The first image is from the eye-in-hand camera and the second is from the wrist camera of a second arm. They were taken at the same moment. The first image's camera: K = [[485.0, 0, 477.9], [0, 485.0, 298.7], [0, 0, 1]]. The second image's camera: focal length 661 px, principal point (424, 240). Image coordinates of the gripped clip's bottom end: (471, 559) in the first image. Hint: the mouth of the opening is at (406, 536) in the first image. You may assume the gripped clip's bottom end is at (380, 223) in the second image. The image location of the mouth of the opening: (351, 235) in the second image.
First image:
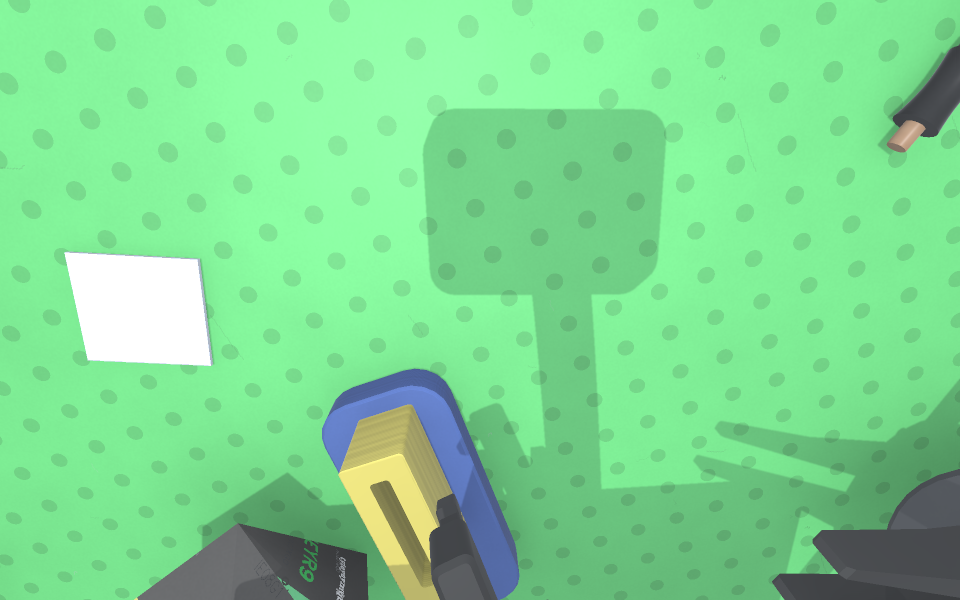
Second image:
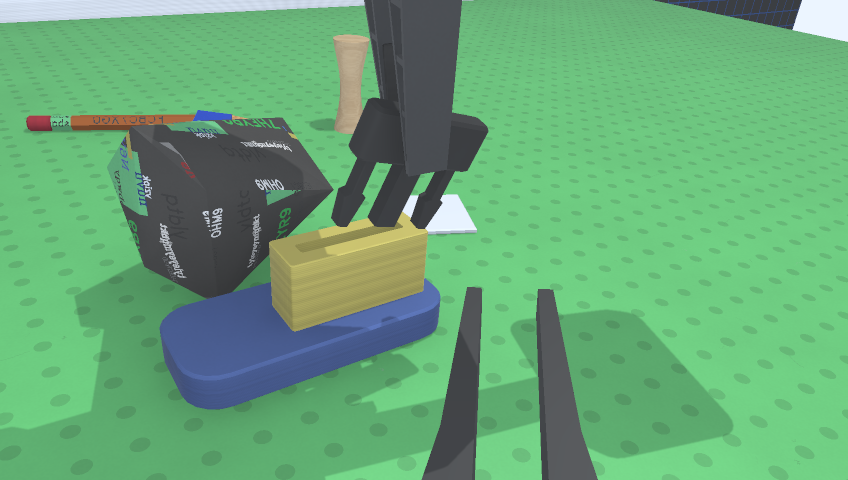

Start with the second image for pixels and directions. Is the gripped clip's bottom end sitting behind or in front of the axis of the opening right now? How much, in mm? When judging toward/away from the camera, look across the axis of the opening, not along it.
In front, 15.8 mm

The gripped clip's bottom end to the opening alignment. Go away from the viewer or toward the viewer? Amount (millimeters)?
Away, 15.8 mm

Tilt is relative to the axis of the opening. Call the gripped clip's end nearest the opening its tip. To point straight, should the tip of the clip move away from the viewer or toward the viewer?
toward

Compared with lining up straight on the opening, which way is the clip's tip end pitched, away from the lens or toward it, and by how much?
Away from the lens, 2°

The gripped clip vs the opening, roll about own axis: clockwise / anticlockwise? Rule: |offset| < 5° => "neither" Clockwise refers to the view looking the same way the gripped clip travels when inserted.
neither

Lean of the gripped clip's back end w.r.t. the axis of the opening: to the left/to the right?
Right

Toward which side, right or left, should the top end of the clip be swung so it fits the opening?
left

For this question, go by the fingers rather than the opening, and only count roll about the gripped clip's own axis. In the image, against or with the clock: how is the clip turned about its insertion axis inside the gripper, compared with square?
against the clock

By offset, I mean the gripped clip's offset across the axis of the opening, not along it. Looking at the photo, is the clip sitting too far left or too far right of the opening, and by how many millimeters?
Too far right, 8.8 mm

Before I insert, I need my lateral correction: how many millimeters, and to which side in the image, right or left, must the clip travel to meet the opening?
8.8 mm, left
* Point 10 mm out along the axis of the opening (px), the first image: (401, 568)
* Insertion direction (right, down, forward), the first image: [-0.02, -0.32, 0.95]
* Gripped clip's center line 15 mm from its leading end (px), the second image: (400, 180)
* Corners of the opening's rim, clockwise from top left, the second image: (293, 245), (395, 220), (404, 227), (301, 252)
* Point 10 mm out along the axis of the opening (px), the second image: (351, 208)
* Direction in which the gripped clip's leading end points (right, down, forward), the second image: [-0.42, 0.79, 0.45]
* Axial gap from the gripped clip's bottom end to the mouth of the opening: 13.1 mm
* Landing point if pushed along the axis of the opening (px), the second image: (378, 261)
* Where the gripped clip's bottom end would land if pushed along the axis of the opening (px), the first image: (470, 518)
